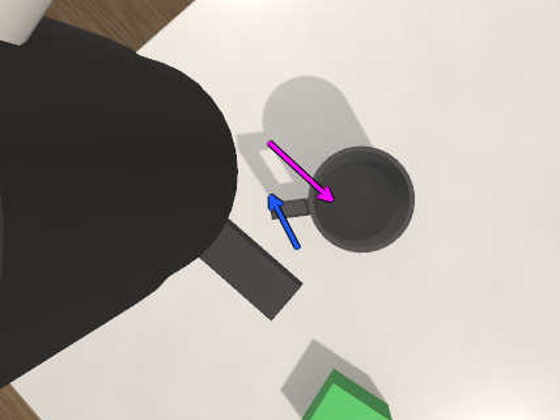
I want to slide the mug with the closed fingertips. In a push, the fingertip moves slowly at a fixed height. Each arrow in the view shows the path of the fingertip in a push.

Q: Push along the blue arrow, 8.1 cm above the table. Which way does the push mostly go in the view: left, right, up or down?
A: up

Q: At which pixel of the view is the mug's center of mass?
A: (350, 202)

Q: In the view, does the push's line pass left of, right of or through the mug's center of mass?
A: Left of it

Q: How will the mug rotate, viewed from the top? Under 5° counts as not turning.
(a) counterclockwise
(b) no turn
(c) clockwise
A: c
